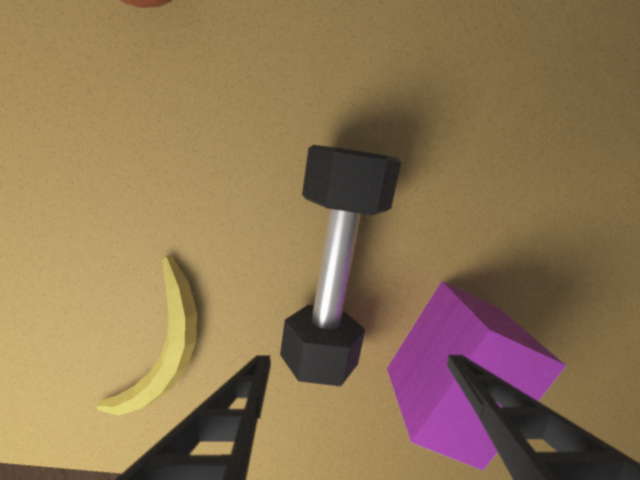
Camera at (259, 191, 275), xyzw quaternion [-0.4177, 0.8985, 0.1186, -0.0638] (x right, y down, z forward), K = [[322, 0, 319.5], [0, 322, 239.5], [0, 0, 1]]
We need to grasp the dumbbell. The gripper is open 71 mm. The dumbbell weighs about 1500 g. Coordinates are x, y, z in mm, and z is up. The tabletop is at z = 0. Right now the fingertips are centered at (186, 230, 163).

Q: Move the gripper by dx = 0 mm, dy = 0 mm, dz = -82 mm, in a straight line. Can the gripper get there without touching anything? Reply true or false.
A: true
